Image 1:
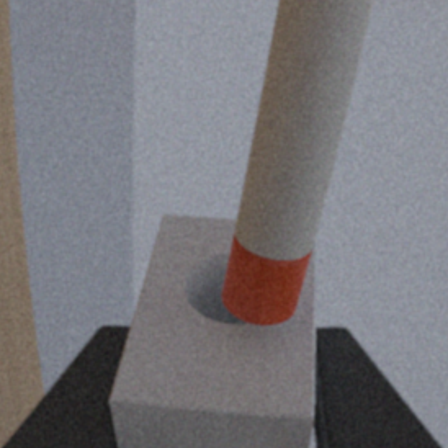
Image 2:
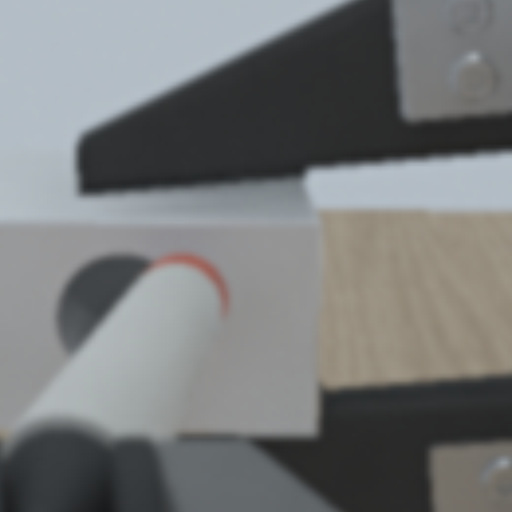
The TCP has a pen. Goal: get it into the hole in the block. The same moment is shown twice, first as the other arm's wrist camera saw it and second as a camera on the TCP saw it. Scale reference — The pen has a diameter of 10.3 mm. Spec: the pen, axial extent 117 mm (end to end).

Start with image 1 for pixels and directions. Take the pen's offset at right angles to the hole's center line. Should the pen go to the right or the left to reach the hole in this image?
The left

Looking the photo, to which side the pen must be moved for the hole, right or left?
Left

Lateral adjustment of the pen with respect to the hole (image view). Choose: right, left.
Left

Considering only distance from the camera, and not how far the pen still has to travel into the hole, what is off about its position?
It is too close to the camera

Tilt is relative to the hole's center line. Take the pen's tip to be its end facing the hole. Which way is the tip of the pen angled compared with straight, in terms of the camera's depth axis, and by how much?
Toward the camera, 6°

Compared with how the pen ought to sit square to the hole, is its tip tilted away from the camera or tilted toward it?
Toward it

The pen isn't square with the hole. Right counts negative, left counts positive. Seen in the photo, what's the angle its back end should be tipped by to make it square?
9°

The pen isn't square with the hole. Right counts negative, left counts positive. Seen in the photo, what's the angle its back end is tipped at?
-9°
